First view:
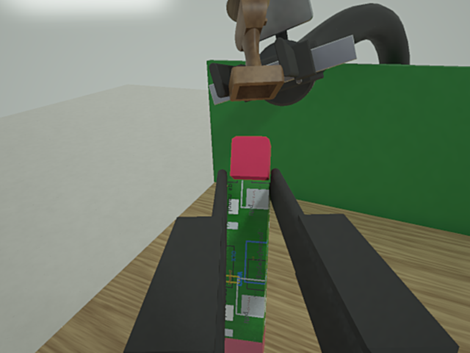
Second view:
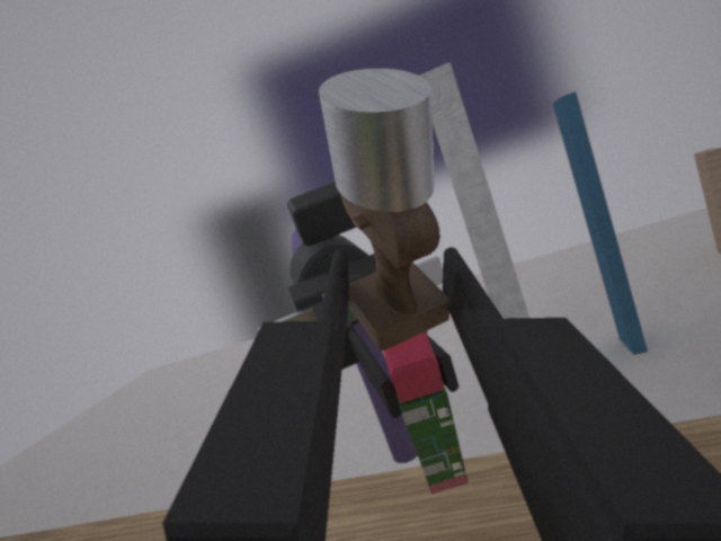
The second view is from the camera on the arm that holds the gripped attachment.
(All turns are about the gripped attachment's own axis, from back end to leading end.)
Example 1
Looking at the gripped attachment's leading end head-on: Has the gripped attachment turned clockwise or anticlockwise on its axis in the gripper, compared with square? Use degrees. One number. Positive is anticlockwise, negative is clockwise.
-26
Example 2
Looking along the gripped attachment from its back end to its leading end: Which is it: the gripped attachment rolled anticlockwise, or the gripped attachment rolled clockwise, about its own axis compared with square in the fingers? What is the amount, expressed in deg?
Anticlockwise, 26 degrees
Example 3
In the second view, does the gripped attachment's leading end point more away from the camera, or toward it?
Away
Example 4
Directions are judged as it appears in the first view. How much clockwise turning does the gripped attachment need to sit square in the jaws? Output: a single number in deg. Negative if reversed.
-26
